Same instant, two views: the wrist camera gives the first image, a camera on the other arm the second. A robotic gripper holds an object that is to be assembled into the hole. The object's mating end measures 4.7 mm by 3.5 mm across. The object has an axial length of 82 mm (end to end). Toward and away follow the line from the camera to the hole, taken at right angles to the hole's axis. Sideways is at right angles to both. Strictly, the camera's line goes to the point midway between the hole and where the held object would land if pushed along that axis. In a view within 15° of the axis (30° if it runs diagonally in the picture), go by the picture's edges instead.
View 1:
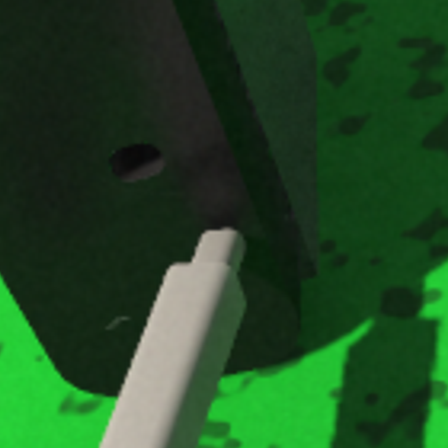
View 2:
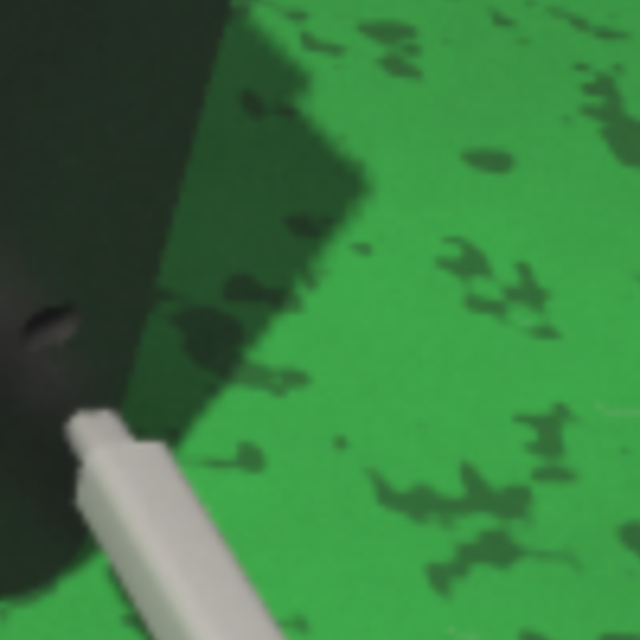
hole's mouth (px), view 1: [136, 162]
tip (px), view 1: [223, 242]
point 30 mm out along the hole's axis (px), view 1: [118, 392]
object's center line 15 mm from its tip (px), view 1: [186, 344]
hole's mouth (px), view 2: [51, 326]
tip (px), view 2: [92, 426]
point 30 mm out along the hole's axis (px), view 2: [250, 565]
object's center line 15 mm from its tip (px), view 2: [156, 533]
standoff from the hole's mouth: 1.5 mm
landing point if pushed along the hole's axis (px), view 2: [83, 415]
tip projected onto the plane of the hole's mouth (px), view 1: [224, 231]

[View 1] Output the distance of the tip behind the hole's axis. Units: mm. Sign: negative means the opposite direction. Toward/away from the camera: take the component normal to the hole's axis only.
8.9

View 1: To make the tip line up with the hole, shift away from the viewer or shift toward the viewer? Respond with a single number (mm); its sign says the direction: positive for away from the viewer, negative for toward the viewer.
-8.9

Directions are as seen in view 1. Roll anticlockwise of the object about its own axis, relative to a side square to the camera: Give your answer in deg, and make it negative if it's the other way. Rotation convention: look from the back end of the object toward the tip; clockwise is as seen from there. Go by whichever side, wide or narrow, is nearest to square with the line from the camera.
30

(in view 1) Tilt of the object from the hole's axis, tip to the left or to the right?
right

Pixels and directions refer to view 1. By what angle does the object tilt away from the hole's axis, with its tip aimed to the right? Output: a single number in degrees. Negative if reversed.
13
